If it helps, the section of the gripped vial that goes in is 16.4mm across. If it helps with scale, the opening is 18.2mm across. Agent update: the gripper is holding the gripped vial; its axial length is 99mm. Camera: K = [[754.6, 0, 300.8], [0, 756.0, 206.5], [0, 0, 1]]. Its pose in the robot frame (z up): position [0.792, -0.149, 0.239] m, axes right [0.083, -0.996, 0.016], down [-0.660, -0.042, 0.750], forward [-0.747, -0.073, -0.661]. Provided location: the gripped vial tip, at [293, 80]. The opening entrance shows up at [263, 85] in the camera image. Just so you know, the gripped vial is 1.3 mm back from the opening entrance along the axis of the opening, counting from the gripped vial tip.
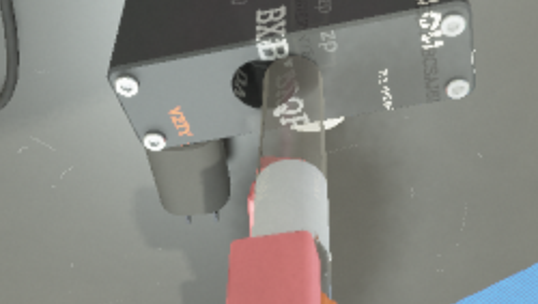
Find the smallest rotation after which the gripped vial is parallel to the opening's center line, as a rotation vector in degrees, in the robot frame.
[2, -9, 0]
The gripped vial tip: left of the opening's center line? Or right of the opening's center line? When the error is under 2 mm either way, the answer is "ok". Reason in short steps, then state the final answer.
Tip at [293, 80], opening at [263, 85]
Gap along the axis ≈ 1.3 mm
Pushed straight in, it lands at [293, 77]
Its miss has a component of 29.7 px right
Scale that way ≈ 3.54 px/mm
Offset = 29.7 / 3.54 = 8.4 mm
=> Right
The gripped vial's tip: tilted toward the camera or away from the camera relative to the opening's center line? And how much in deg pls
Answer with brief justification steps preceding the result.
Tip at [293, 80]
50 mm back along its center line: [291, 190]
If it were straight, that would be at [295, 216]
The difference has a component of 23.1 px toward the camera
At about 2.86 px/mm, that's 23.1 / 2.86 = 8.1 mm
Its tail end leans asin(8.1 / 50) = 9° that way, so its tip points away from the camera
=> Away, 9 deg
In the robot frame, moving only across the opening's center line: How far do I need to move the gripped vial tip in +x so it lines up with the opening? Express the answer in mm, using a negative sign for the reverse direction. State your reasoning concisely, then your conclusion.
Move right ≈ -8.4 mm, along [0.06, -1.00, 0.00]
Move away from the camera ≈ 2.8 mm, along [-1.00, -0.06, 0.00]
x: -8.4 × 0.06 + 2.8 × -1.0 = -3.3 mm
=> -3.3
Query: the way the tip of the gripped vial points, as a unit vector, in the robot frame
[-0.16, -0.03, -0.99]
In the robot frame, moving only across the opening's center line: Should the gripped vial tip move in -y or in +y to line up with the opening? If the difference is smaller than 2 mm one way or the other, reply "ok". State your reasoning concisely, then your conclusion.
Move right ≈ -8.4 mm, along [0.06, -1.00, 0.00]
Move away from the camera ≈ 2.8 mm, along [-1.00, -0.06, 0.00]
y: -8.4 × -1.0 + 2.8 × -0.06 = 8.2 mm
=> +y
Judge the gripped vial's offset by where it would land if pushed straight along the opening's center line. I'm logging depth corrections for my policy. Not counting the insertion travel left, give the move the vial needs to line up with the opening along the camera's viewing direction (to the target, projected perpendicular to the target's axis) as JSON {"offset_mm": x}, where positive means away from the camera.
{"offset_mm": 2.8}
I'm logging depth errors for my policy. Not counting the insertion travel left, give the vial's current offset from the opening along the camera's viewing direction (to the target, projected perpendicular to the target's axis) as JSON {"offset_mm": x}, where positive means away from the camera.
{"offset_mm": -2.8}
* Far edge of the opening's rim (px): [263, 109]
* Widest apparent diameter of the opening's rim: 64 px
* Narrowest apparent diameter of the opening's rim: 50 px
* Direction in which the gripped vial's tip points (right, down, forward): [0.00, -0.63, 0.77]
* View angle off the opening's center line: 39 deg
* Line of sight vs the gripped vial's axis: 30 deg
